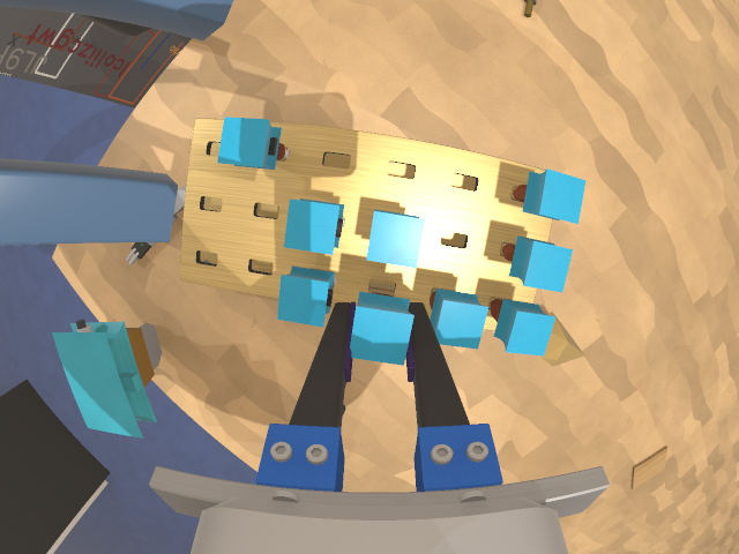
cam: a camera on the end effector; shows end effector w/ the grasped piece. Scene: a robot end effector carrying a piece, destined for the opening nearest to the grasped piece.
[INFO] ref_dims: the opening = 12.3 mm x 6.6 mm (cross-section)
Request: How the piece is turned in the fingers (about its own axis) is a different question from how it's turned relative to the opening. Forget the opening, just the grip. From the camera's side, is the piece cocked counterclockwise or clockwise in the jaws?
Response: clockwise
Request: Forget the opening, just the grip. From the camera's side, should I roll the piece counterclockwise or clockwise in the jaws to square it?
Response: counterclockwise
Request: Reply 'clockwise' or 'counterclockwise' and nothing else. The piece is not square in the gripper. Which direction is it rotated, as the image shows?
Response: clockwise
